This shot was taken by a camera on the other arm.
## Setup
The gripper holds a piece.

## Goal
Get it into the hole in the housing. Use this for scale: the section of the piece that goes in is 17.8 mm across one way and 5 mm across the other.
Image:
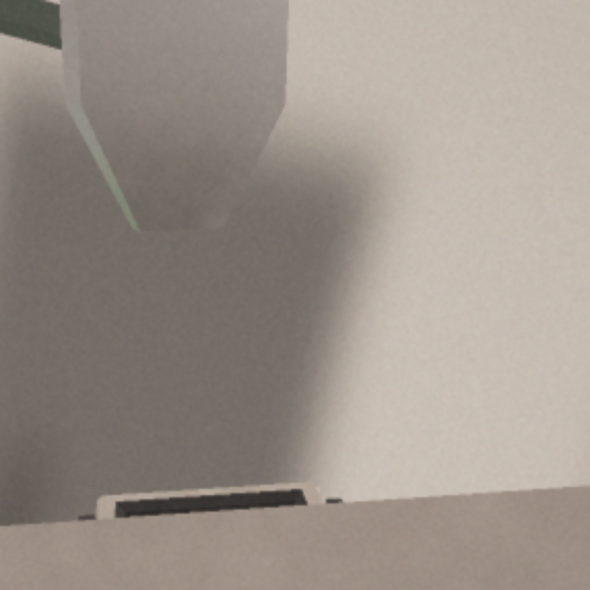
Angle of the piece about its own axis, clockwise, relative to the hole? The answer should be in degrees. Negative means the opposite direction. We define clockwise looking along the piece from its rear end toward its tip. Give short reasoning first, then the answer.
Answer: Across its tip, its midline runs from (136, 229) to (218, 225)
Matched to the hole, that would run from (133, 227) to (221, 227)
So it's rolled about 18° anticlockwise
So: -18
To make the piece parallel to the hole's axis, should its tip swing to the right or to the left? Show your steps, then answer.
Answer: Tip at (178, 227)
10 mm back along its center line: (176, 105)
If it were straight, that would be at (171, 105)
The difference has a component of 4.9 px to the right
At about 11.95 px/mm, that's 4.9 / 11.95 = 0.4 mm
Its rear end leans asin(0.4 / 10) = 2° that way, so its tip points to the left
So: Right
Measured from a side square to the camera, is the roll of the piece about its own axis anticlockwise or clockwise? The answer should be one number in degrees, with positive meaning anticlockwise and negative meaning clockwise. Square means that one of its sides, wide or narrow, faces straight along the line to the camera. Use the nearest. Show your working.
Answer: Across its tip, its midline runs from (136, 229) to (218, 225)
Square to the camera, that would run from (133, 227) to (222, 227)
So it's rolled about 21° anticlockwise
So: 21
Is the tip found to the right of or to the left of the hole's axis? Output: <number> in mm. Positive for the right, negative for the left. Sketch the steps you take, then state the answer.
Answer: Tip at (178, 227), hole at (211, 509)
Gap along the axis ≈ 29.4 mm
Pushed straight in, it lands at (193, 525)
Its miss has a component of 19.6 px to the left
Scale that way ≈ 9.74 px/mm
Offset = 19.6 / 9.74 = 2.0 mm
So: -2.0
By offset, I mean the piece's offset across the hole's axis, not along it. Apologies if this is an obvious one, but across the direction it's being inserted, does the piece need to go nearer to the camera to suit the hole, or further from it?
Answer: further
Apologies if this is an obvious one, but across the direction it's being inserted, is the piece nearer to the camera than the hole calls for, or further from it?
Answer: nearer
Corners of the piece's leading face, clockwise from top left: (132, 227), (213, 223), (223, 227), (140, 231)
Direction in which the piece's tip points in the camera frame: [-0.01, 0.92, 0.40]
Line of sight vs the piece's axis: 82°
